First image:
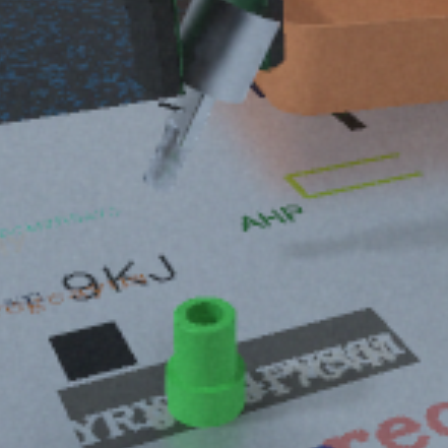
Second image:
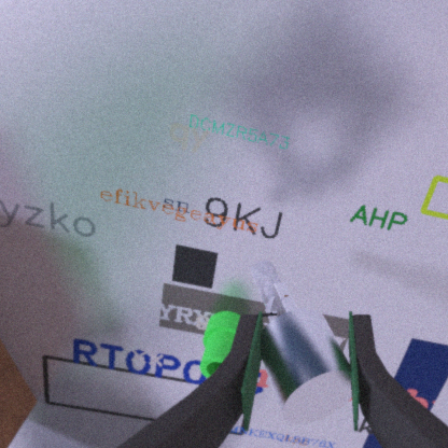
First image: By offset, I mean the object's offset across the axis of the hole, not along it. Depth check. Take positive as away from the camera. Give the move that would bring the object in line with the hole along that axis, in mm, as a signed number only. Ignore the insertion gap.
-54
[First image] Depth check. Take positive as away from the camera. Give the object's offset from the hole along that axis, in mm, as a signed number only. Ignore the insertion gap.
+54
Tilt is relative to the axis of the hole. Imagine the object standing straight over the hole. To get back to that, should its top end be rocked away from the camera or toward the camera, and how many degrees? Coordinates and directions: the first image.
Toward the camera, 6.2 degrees.
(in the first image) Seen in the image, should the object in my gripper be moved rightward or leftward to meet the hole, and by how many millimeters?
Rightward, 10 mm
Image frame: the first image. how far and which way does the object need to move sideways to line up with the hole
10 mm right
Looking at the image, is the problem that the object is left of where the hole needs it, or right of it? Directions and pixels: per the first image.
It's left of it.
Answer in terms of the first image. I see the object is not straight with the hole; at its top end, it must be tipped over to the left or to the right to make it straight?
It must be tipped to the left.
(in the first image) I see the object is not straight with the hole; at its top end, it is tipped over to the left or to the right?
It is tipped to the right.
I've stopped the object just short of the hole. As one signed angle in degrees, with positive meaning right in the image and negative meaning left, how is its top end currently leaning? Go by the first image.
24.5°
